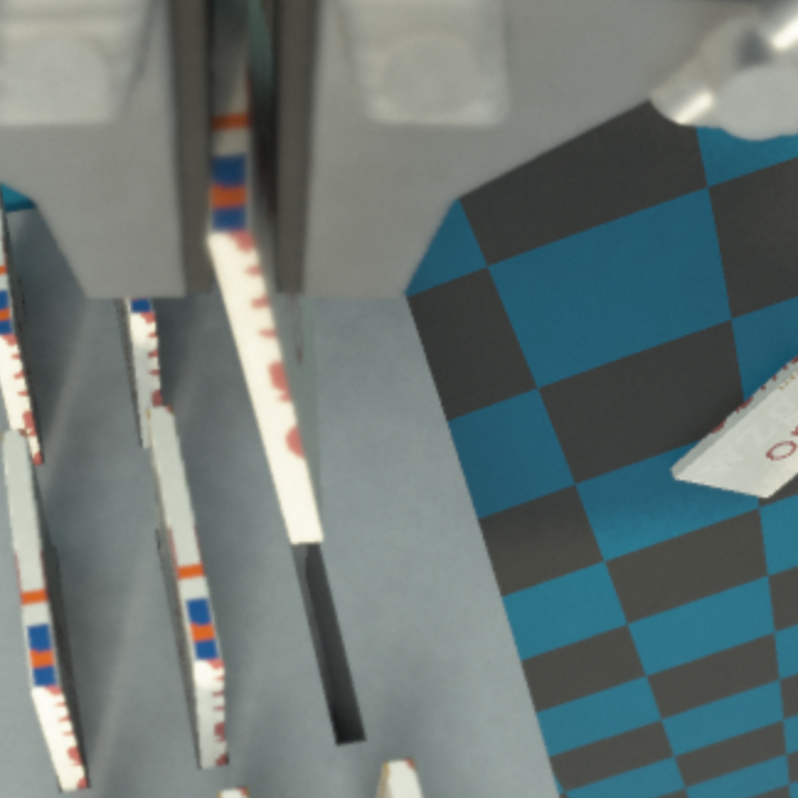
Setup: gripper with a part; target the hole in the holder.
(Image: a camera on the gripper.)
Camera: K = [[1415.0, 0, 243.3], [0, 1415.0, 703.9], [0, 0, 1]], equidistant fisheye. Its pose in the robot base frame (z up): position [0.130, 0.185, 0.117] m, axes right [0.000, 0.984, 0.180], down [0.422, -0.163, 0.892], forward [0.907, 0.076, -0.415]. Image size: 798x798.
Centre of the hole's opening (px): (322, 620)
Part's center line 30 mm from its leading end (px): (235, 95)
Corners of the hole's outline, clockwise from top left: (281, 509), (309, 504), (366, 740), (336, 746)
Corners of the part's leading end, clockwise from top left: (285, 267), (312, 265), (322, 542), (292, 544)
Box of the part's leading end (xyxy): [285, 265, 322, 544]
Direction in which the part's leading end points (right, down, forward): [0.16, 0.36, 0.92]
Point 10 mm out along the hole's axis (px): (328, 563)
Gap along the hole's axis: 31.3 mm
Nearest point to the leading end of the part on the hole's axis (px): (343, 410)
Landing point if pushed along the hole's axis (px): (290, 607)
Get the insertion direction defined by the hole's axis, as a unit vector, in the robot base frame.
[1.00, 0.00, 0.00]
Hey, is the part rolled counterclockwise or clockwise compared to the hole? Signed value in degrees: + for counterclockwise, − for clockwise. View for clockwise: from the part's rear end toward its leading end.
-10
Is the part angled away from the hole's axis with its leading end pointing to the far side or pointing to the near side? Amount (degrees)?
Far side, 4°
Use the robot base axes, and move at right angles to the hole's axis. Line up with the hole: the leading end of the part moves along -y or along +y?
+y
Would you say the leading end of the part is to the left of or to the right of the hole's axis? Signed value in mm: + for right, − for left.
-3.0
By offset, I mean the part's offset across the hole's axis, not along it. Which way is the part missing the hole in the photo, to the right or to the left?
It's missing it to the left.
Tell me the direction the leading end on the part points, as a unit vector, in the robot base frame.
[0.99, 0.16, -0.03]
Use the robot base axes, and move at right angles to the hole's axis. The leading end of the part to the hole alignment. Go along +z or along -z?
+z
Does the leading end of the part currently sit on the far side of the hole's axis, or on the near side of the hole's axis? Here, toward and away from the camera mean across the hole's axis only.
Far side
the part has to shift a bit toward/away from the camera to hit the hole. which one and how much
toward, 1.0 mm
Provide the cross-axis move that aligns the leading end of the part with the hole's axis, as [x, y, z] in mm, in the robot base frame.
[0.0, 2.6, 1.8]
